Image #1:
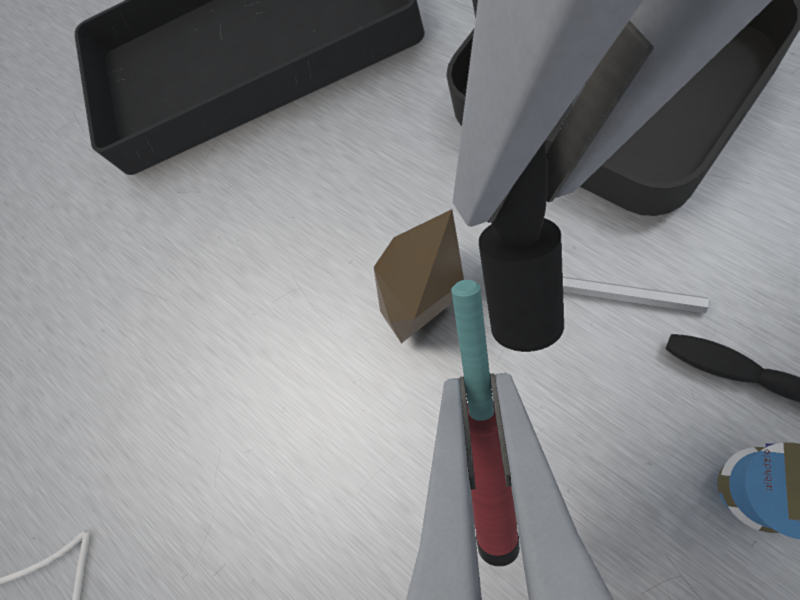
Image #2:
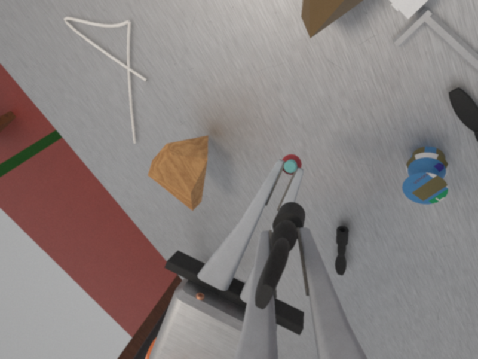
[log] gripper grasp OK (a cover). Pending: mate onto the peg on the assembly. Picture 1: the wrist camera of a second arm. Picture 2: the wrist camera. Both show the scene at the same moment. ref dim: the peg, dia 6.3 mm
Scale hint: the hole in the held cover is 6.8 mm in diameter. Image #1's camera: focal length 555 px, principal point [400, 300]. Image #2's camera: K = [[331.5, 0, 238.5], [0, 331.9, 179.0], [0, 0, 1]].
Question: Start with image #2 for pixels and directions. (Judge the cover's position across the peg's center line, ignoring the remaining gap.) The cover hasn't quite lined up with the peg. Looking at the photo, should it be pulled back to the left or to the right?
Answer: It should be pulled back to the left.
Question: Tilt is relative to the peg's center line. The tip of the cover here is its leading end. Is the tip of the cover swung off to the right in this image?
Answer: Yes.
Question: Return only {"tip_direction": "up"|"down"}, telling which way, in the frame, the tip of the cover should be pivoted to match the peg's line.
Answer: {"tip_direction": "down"}
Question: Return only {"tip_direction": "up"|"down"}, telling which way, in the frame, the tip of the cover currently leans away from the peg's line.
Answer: {"tip_direction": "up"}
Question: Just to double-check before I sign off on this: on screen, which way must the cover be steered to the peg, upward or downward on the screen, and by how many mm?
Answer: Upward, 23.2 mm
